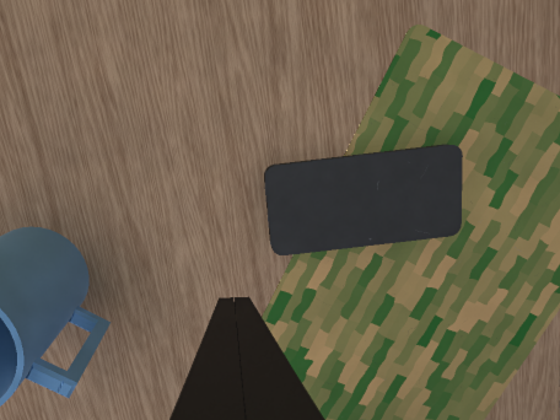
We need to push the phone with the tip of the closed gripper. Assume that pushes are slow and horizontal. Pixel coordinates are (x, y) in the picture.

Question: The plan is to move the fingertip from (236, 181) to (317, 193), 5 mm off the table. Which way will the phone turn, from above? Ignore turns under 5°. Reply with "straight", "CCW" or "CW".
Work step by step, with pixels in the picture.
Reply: In the picture, it goes mostly right.
The center of mass is at (362, 200).
The push's line passes through the center of mass.
Pushing right, through the center of mass, slides it with almost no turn.
Answer: straight
